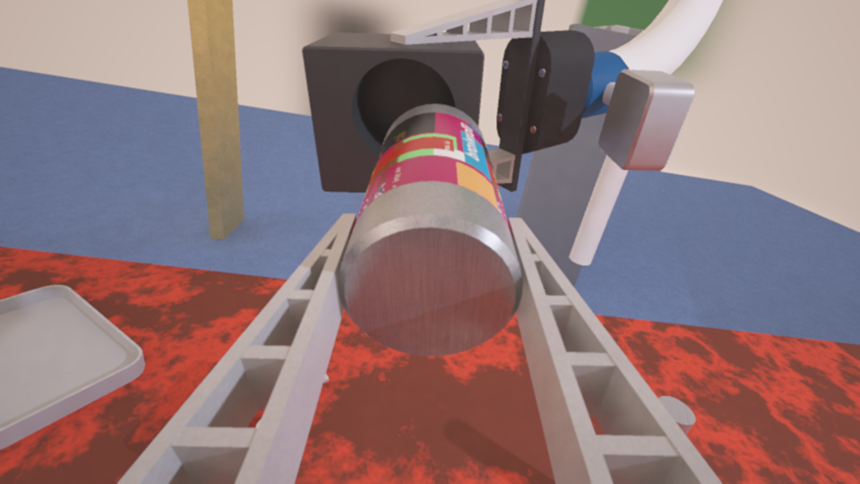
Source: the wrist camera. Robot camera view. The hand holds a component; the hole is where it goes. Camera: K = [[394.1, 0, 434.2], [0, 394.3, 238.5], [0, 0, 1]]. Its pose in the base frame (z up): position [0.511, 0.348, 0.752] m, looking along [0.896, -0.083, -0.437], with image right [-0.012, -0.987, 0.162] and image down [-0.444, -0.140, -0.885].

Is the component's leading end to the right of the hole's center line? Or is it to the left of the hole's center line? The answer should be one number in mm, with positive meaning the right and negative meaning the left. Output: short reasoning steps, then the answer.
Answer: Leading end at x=434, y=155, hole at x=403, y=115
Gap along the axis ≈ 29.0 mm
Pushed straight in, it lands at x=435, y=133
Its miss has a component of 33.3 px to the right
Scale that way ≈ 2.07 px/mm
Offset = 33.3 / 2.07 = 16.1 mm
Final answer: 16.1
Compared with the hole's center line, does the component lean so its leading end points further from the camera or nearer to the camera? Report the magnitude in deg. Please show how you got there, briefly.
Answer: Leading end at x=434, y=155
50 mm back along its center line: x=432, y=213
If it were straight, that would be at x=433, y=211
The difference has a component of 1.5 px further from the camera
At about 2.72 px/mm, that's 1.5 / 2.72 = 0.6 mm
Its rear end leans asin(0.6 / 50) = 1° that way, so its leading end points nearer to the camera
Final answer: nearer, 1 deg
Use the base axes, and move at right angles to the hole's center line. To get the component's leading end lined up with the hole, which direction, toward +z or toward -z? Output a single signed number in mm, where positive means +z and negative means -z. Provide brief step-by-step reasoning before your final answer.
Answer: Move to the right ≈ -16.1 mm, along [0.00, -1.00, 0.02]
Move further from the camera ≈ -6.8 mm, along [0.11, -0.02, -0.99]
z: -16.1 × 0.02 + -6.8 × -0.99 = 6.4 mm
Final answer: 6.4
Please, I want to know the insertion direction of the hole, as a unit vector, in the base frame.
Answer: [0.99, 0.00, 0.11]
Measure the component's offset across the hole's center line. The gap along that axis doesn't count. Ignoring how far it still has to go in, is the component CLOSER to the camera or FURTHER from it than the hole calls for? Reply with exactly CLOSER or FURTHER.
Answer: FURTHER
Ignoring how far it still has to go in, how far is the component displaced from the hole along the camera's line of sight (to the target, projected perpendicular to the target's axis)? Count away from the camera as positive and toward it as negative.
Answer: +6.8 mm
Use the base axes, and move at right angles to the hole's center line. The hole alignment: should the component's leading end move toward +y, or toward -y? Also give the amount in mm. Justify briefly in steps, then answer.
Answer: Move to the right ≈ -16.1 mm, along [0.00, -1.00, 0.02]
Move further from the camera ≈ -6.8 mm, along [0.11, -0.02, -0.99]
y: -16.1 × -1.0 + -6.8 × -0.02 = 16.2 mm
Final answer: +y, 16.2 mm
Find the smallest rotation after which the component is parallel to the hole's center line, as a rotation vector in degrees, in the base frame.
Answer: [0, 1, 0]
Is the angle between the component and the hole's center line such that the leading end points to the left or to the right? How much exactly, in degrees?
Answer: 0 deg
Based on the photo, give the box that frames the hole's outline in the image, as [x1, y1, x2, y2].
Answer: [351, 58, 455, 163]
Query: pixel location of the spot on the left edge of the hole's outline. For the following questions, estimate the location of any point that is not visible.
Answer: x=351, y=107
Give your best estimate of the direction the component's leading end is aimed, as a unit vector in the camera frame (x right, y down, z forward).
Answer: [0.01, -0.55, 0.83]
